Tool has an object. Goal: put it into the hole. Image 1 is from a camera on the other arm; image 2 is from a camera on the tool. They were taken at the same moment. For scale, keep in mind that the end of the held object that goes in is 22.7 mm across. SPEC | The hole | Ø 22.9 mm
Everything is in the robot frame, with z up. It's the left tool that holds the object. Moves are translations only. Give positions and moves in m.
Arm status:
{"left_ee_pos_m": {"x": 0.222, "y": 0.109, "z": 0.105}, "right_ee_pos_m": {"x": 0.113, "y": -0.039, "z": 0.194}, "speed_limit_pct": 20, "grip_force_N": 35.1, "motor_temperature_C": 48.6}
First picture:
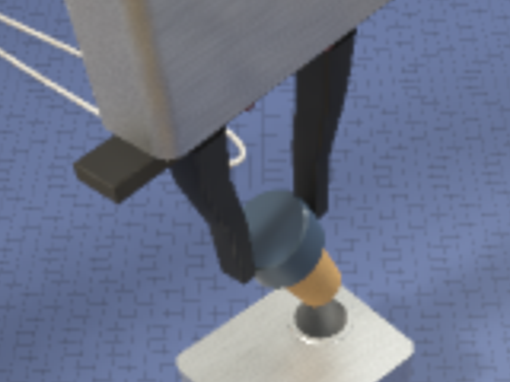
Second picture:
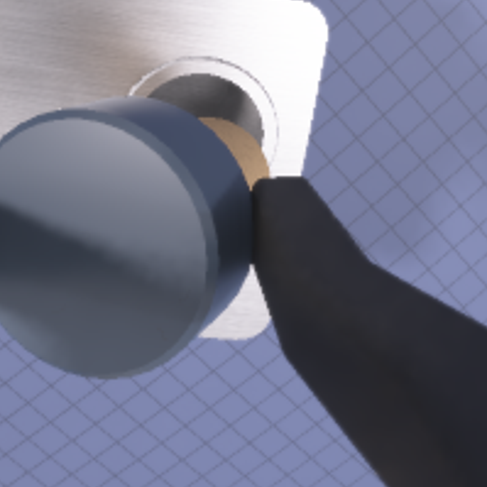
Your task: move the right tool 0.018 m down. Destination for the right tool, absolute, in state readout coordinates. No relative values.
{"x": 0.113, "y": -0.039, "z": 0.176}
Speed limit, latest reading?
20%
